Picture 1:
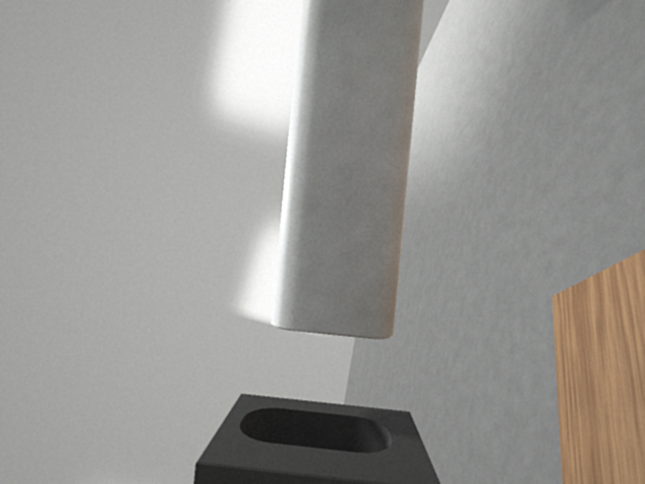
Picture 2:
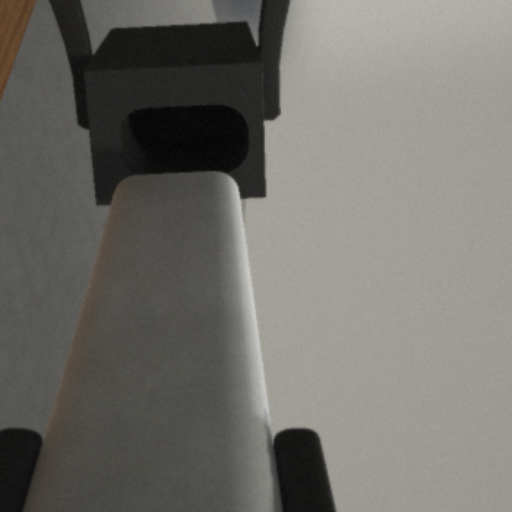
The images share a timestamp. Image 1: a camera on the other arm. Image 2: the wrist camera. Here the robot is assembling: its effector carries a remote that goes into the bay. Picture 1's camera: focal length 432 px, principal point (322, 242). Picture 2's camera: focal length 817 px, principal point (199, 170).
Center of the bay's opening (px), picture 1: (315, 428)
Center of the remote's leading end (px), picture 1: (332, 329)
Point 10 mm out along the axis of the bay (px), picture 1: (319, 390)
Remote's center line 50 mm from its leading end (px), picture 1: (348, 155)
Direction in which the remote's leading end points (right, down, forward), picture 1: [-0.09, 1.00, 0.00]
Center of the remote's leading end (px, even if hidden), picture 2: (176, 201)
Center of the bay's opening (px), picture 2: (183, 141)
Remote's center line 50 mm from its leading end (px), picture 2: (170, 282)
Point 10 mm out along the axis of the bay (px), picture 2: (182, 151)
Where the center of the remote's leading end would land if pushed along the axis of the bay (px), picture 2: (178, 172)
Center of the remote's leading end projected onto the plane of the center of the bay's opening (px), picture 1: (324, 414)
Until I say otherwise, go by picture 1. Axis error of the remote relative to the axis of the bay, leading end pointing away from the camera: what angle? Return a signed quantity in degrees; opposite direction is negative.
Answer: 0
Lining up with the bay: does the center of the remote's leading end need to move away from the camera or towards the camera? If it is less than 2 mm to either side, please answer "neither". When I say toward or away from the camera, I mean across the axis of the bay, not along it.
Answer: Towards
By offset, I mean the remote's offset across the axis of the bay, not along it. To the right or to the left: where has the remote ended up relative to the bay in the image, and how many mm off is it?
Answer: To the right, 2 mm
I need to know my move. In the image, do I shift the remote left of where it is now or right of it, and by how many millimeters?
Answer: Left of it, 2 mm
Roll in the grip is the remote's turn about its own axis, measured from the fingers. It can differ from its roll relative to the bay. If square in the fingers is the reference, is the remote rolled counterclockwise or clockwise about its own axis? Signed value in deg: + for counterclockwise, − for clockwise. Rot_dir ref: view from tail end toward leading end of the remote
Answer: 3
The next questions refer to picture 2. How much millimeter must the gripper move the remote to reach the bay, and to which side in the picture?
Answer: 1 mm to the right
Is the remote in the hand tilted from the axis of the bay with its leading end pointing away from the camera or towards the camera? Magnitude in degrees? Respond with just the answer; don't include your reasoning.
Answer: 0°
